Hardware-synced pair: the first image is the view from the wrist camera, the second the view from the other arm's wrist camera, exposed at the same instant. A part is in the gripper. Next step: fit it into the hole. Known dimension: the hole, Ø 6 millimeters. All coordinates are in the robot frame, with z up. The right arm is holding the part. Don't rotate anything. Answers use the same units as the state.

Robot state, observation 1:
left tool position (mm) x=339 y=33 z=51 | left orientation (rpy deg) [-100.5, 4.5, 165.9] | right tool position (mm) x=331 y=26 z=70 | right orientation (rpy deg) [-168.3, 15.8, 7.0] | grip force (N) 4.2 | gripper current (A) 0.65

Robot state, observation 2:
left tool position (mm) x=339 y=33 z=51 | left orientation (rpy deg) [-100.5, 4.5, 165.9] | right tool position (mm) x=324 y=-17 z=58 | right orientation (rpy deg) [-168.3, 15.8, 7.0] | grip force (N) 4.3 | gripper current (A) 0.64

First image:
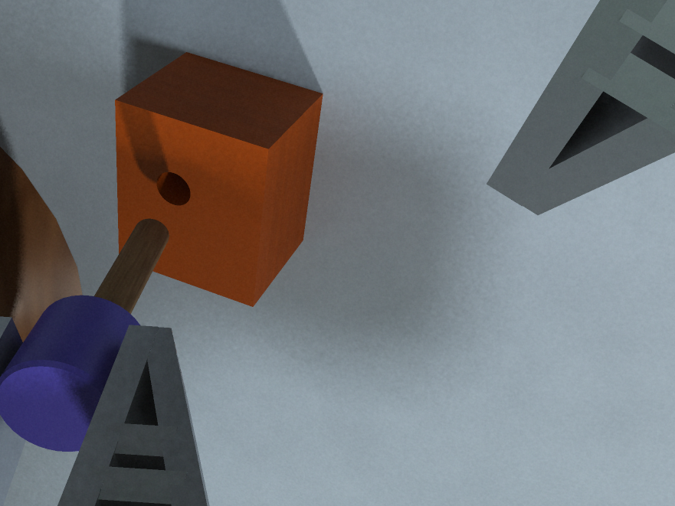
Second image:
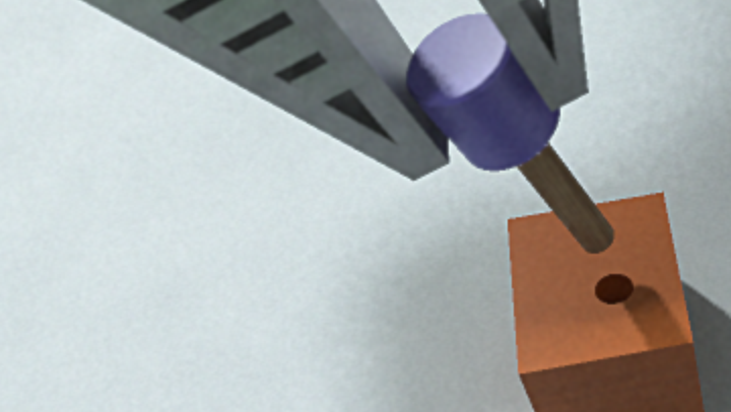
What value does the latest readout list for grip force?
4.3 N
